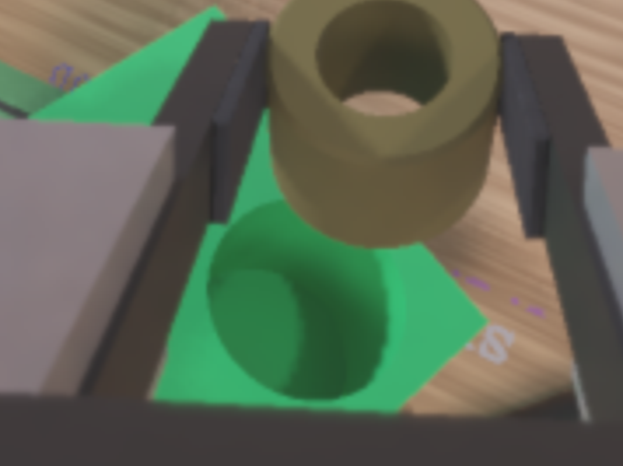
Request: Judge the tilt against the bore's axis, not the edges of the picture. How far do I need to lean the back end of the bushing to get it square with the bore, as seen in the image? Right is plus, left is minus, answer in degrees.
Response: 19°
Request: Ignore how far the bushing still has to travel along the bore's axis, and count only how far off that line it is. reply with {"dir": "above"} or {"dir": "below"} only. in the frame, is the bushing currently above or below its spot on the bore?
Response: {"dir": "above"}
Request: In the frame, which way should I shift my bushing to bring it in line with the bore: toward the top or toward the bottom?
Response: bottom
